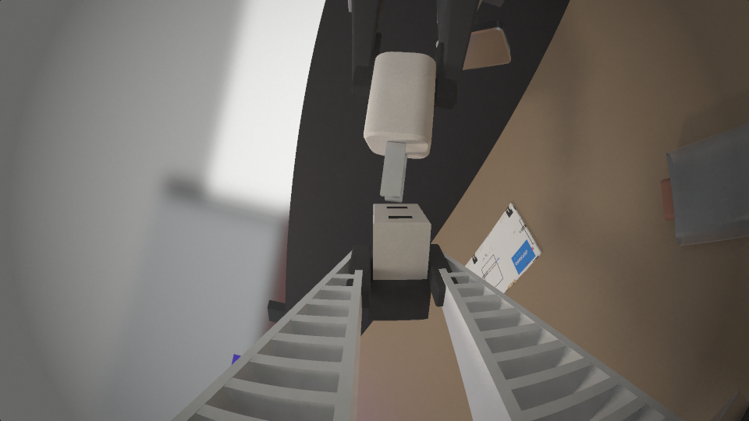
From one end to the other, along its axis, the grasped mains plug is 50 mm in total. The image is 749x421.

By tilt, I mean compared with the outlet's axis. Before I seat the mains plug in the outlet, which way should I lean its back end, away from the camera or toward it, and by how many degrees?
Toward the camera, by 18.5 degrees.

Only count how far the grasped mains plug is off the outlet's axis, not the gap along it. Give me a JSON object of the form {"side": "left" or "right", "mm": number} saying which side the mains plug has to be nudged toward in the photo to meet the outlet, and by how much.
{"side": "right", "mm": 2}

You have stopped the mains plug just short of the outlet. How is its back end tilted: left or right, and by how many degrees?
Right, 5.9°
